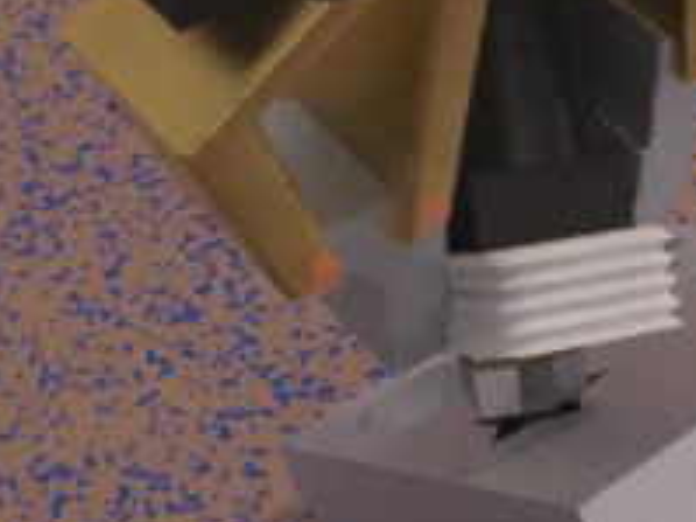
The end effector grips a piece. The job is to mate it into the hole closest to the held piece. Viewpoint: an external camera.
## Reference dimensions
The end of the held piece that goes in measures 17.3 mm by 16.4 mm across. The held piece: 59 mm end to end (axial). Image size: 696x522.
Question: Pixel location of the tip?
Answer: x=525, y=407

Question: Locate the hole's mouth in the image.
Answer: x=538, y=405

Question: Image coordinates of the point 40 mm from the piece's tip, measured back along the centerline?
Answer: x=487, y=114

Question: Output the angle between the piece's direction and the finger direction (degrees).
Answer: 45°

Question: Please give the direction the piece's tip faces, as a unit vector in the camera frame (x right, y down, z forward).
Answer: [0.14, 0.98, 0.14]

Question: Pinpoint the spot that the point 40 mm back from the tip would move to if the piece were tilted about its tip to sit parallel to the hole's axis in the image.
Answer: x=403, y=141

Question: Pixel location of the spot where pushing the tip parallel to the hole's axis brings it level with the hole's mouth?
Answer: x=532, y=424

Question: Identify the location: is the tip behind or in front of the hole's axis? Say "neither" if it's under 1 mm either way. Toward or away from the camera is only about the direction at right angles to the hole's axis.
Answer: in front

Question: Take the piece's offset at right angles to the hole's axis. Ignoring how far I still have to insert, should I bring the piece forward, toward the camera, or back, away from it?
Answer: I should bring it back.

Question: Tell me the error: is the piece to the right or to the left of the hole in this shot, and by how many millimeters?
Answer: To the left, 2 millimeters

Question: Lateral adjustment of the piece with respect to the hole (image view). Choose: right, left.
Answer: Right

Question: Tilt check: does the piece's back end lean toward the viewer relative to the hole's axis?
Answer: no

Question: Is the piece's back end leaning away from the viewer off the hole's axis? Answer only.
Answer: yes

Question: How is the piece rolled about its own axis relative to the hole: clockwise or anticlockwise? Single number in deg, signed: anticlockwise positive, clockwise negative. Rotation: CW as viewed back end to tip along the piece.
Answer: 0

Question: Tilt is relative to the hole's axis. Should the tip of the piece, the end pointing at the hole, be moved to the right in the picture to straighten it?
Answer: Yes

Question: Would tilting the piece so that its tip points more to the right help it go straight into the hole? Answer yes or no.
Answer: yes
